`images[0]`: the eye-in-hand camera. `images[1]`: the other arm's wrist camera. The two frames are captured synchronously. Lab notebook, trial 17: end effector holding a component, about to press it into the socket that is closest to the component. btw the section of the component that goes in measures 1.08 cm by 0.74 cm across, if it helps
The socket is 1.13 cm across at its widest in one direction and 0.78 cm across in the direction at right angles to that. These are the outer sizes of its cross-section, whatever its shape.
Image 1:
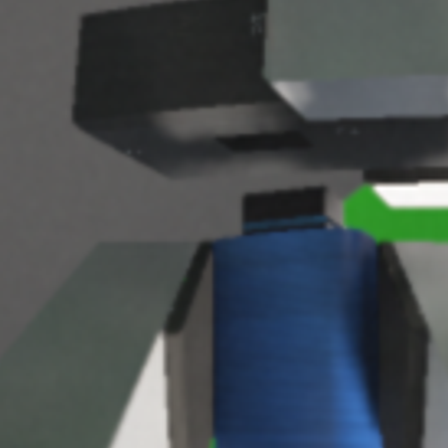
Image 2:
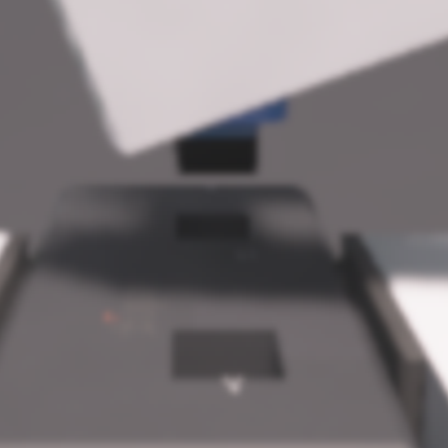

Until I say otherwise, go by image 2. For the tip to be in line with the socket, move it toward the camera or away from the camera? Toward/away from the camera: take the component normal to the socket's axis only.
Away
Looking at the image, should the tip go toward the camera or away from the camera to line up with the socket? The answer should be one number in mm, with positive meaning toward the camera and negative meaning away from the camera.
-4.0
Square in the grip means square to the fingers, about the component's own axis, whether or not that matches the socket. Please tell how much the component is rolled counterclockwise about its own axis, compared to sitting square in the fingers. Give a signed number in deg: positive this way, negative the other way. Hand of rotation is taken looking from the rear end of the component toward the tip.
20
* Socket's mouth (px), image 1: [264, 142]
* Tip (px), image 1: [293, 195]
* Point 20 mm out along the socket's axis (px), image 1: [259, 296]
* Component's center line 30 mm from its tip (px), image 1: [297, 436]
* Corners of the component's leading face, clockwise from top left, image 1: [244, 193], [323, 185], [341, 198], [265, 205]
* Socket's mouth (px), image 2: [214, 226]
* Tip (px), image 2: [213, 163]
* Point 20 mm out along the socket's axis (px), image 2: [215, 26]
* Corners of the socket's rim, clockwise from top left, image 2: [175, 214], [251, 214], [256, 240], [174, 240]
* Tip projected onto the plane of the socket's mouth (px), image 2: [213, 236]
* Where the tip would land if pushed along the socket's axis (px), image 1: [294, 140]
